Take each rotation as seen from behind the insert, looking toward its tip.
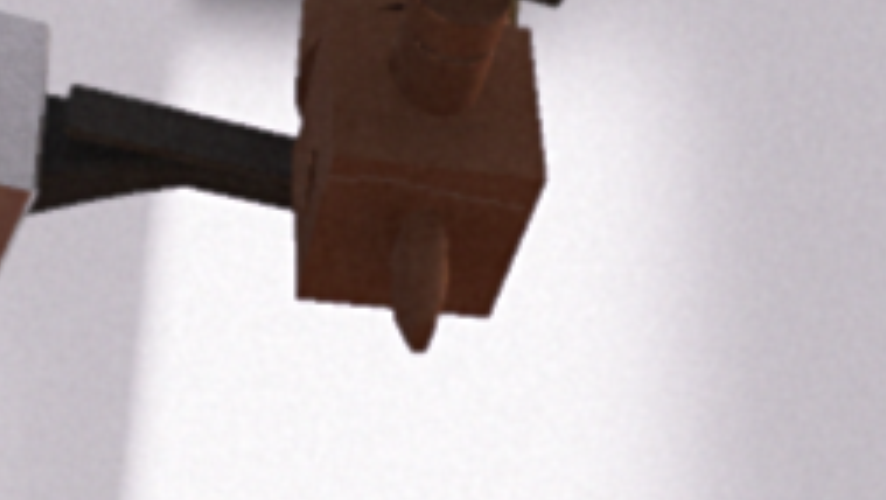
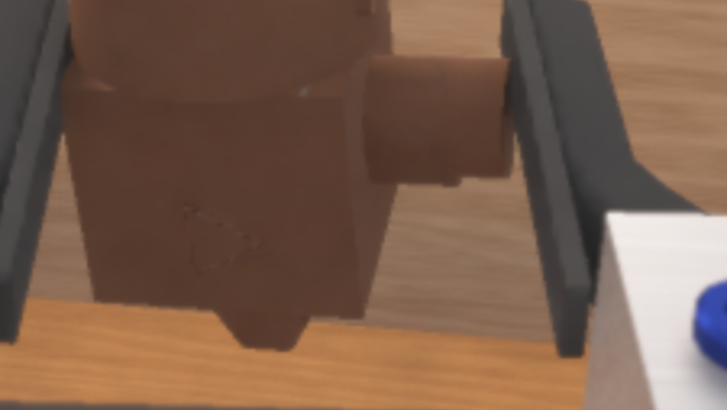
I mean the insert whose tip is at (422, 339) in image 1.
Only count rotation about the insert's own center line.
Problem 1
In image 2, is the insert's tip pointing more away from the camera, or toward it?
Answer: Away

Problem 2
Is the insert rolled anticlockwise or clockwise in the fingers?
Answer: Clockwise
